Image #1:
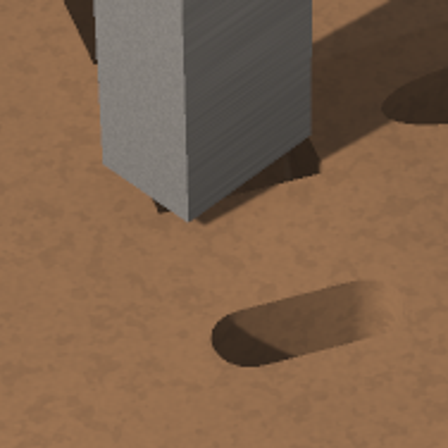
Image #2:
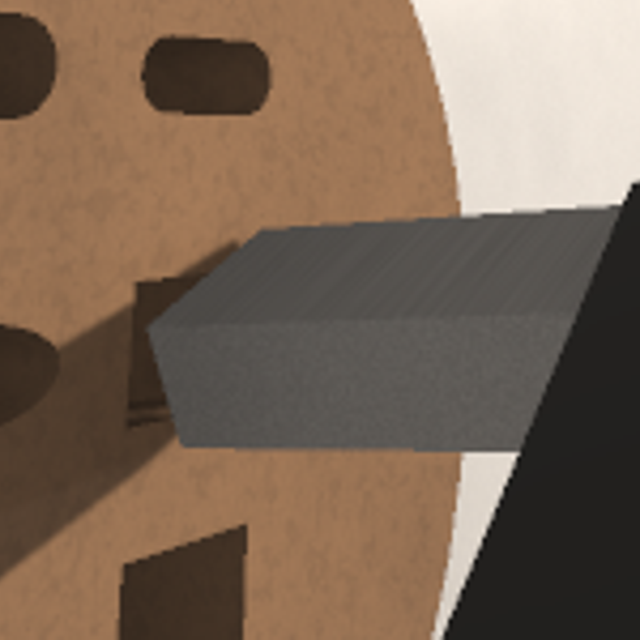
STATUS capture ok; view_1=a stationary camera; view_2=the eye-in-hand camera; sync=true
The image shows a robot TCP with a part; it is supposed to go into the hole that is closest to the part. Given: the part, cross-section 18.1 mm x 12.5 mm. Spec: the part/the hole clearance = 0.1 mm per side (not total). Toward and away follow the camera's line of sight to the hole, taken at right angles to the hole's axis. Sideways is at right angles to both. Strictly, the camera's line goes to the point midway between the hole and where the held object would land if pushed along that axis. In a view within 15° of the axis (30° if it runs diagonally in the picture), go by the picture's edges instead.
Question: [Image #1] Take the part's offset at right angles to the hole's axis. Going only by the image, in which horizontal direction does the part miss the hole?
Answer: Leftward
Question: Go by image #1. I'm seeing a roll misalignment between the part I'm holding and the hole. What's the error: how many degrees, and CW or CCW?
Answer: 26° CCW
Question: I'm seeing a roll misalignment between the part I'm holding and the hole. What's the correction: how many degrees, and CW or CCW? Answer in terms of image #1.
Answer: 26° CW
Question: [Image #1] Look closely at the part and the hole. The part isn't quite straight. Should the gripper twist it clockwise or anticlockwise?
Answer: clockwise
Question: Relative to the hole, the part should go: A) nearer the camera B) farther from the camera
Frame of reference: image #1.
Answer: B
